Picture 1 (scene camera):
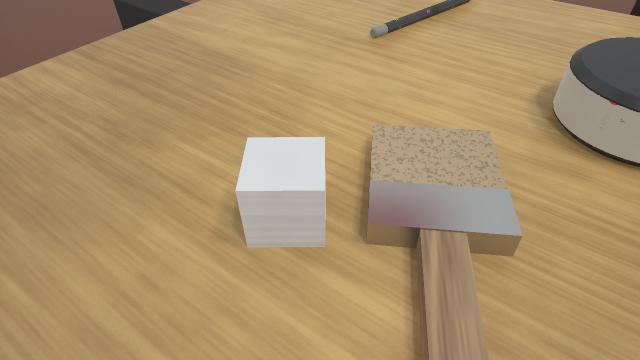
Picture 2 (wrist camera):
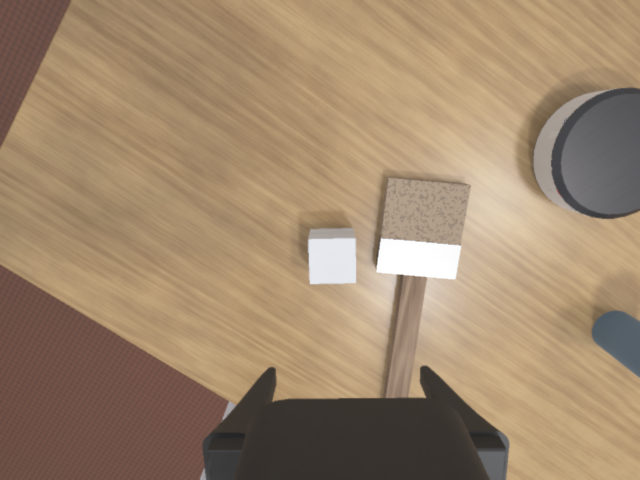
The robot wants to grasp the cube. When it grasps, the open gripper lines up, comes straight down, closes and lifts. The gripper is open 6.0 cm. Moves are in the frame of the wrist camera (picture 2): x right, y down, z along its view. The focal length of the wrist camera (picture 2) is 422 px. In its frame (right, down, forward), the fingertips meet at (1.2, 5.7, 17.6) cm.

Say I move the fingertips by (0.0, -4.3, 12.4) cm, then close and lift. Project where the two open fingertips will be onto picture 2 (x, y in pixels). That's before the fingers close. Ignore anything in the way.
(293, 259) and (377, 257)

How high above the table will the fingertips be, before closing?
3.0 cm

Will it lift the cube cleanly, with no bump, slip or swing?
Yes.
